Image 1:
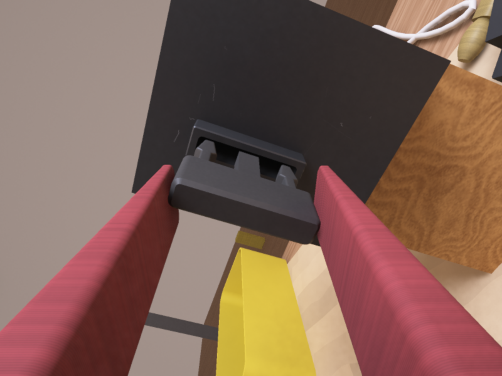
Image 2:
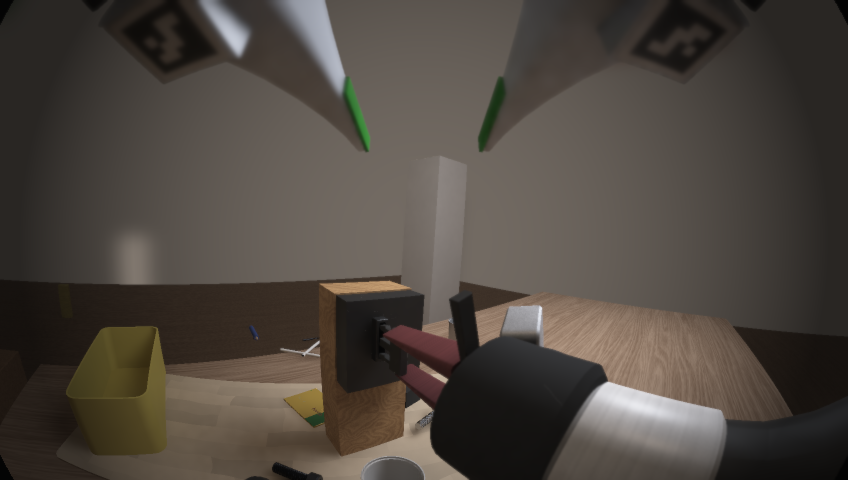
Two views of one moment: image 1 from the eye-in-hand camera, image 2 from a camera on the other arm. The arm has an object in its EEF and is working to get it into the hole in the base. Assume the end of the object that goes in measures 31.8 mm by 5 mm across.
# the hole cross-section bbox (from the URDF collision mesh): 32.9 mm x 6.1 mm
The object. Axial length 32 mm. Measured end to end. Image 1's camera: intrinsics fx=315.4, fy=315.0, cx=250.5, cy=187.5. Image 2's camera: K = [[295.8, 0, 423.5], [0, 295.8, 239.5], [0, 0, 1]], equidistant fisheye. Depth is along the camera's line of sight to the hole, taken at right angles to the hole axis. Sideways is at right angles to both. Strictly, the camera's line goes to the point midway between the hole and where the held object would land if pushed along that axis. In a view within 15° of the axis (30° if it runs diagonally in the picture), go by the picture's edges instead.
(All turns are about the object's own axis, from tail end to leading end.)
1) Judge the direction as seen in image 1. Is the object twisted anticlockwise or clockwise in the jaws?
clockwise
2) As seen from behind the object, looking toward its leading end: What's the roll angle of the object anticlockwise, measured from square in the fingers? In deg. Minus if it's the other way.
-19
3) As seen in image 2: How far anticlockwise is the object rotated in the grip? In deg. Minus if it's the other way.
-19
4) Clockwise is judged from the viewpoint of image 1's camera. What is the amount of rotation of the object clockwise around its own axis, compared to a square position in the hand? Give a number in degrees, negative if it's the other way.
19
